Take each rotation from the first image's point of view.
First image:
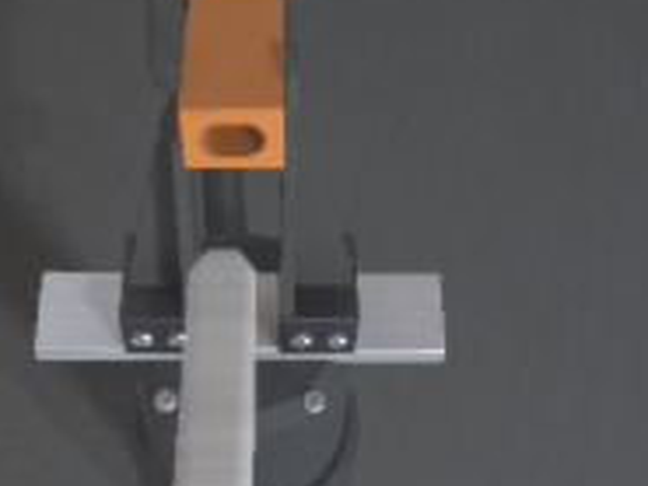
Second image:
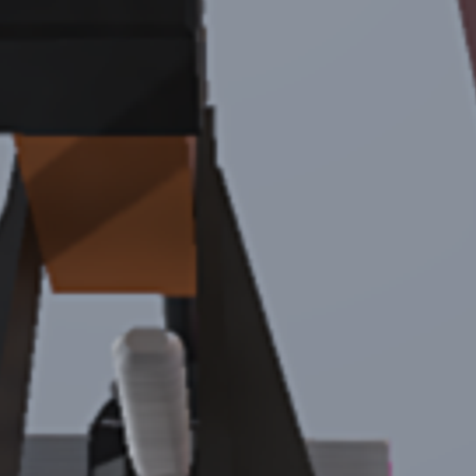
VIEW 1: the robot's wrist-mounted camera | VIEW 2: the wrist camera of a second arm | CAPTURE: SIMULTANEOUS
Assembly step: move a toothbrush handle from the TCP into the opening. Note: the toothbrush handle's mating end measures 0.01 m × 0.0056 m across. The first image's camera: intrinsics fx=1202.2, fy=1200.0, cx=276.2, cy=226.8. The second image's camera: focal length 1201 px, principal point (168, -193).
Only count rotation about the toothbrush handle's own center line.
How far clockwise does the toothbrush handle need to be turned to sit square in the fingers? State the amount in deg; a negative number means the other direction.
0
